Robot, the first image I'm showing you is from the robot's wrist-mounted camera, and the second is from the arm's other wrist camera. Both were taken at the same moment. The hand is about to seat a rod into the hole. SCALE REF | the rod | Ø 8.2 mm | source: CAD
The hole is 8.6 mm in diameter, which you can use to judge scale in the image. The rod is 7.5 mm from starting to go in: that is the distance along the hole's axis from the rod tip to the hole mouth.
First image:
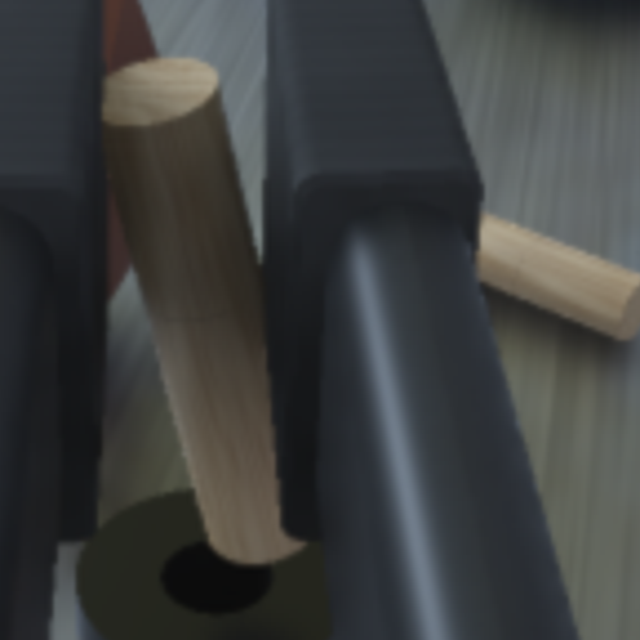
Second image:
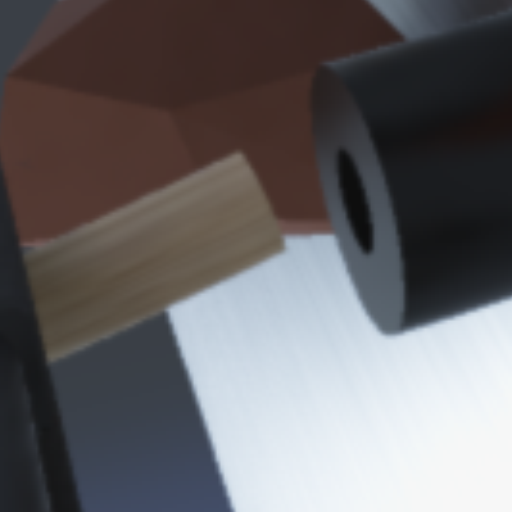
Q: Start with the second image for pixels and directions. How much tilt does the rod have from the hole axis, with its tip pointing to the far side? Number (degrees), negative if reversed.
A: -5
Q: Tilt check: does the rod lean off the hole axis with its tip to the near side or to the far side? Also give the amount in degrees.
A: 5 degrees to the near side
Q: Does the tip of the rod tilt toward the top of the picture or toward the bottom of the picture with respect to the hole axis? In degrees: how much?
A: 11 degrees up
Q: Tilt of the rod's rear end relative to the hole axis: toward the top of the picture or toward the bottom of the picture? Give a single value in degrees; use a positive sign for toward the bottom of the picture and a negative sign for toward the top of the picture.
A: 11
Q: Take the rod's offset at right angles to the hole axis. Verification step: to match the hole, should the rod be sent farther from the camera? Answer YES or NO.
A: YES
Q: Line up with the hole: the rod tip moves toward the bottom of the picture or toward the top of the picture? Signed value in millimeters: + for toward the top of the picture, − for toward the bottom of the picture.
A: -2
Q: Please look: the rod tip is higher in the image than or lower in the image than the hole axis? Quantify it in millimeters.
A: 2 mm higher
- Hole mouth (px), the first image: [216, 576]
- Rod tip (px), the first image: [263, 524]
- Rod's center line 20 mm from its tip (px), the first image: [210, 318]
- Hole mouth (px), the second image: [354, 201]
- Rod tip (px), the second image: [262, 201]
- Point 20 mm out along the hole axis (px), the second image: [102, 270]
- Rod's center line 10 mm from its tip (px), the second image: [139, 260]
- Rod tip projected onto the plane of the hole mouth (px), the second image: [358, 174]
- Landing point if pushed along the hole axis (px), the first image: [261, 594]
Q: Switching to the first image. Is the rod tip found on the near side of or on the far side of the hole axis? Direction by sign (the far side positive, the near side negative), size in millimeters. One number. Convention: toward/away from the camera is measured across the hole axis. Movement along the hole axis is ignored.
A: -2
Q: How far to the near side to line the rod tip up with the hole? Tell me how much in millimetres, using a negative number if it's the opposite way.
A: -2
